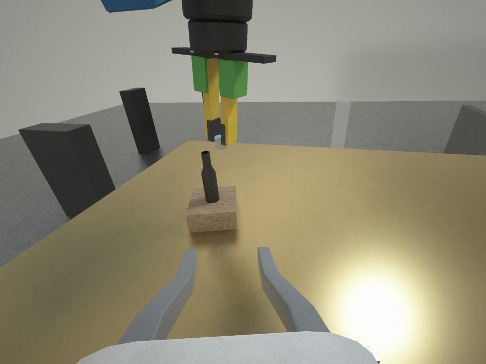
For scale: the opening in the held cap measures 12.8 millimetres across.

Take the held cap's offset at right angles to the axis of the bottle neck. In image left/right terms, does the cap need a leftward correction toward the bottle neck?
Yes
